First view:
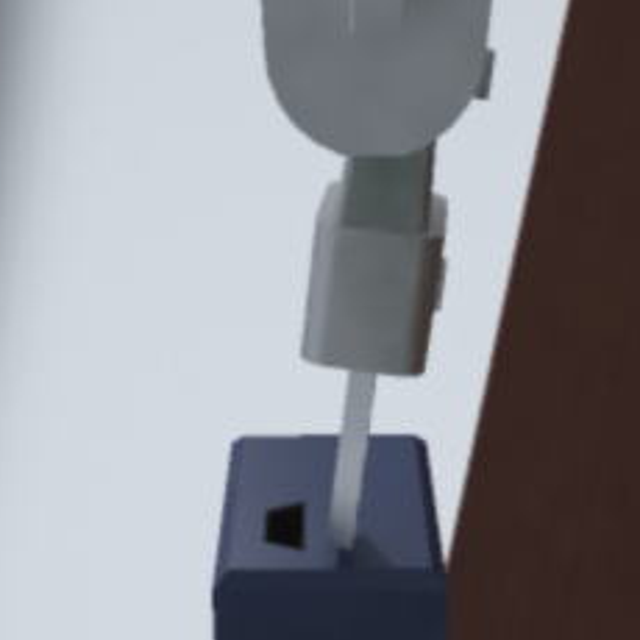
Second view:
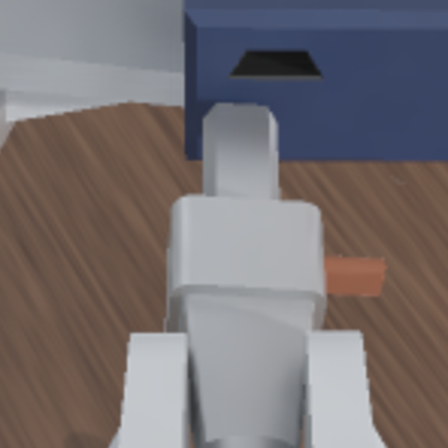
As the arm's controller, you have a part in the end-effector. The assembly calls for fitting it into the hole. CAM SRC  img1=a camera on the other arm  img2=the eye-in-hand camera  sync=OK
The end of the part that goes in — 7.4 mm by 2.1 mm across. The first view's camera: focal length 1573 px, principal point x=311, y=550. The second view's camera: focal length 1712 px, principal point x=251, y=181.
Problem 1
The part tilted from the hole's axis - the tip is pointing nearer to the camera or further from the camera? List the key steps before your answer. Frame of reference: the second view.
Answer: If it were straight, the part would be seen about 37° from end-on
It's seen about 44° from end-on
Its tail end leans 44 - 37 = 7° further from the camera, so its tip points nearer to the camera
Answer: Nearer
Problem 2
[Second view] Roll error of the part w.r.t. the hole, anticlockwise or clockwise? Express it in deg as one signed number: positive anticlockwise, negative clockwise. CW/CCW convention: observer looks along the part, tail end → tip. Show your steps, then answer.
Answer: Across its tip, its midline runs from x=205, y=109 to x=276, y=113
Matched to the hole, that would run from x=205, y=111 to x=276, y=111
So it's rolled about 5° clockwise
Answer: -5
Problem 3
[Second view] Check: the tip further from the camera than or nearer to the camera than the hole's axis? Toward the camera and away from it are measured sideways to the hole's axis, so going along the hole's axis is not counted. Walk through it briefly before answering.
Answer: The second view: tip at x=241, y=111, hole at x=276, y=65
The first view: tip at x=342, y=529, hole at x=285, y=525
Let g be the gap along the axis, d the offset away from the second view's camera, and s the offset to the right in the second view
s ≈ -3.6 mm
In the second view it looks 4.5 mm out along the axis: 0.58 g + 0.81 d + 0.01 s = 4.5
In the first view it looks -0.5 mm out along the axis: 0.9 g + 0.44 s = -0.5
Solving: g = 1.2 mm, d = 4.7 mm
Answer: Further
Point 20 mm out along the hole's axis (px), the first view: x=280, y=296
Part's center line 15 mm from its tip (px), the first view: x=364, y=357
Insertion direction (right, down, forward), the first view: [0.01, 0.89, 0.46]
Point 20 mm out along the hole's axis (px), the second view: x=281, y=195
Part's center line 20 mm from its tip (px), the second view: x=244, y=263
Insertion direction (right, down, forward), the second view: [-0.01, -0.64, 0.77]
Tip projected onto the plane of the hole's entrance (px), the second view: x=240, y=103
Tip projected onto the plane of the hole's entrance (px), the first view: x=342, y=543
